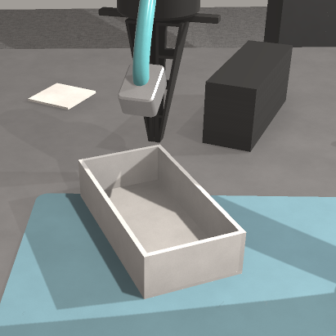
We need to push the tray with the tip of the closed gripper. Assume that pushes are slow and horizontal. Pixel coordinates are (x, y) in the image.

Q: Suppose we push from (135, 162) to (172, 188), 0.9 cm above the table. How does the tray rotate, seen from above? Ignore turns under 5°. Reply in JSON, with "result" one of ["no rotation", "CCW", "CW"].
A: {"result": "CW"}

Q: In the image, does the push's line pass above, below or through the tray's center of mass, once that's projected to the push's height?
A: Above it

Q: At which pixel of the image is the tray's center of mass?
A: (153, 217)

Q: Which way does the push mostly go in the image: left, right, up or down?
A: right
